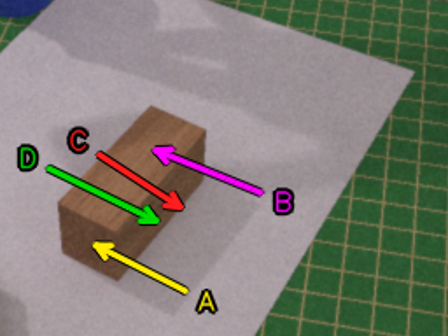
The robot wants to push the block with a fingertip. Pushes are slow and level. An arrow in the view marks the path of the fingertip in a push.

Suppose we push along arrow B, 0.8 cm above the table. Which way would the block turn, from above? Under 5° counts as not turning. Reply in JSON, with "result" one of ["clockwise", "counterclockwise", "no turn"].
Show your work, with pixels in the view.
The push goes from (260, 192) to (156, 150).
In the view, it goes mostly left.
The center of mass is at (134, 191). Projected to the push's height, it's at (134, 205).
The push's line passes above the center of mass.
Pushing left, above the center of mass, turns it counterclockwise.
Answer: {"result": "counterclockwise"}
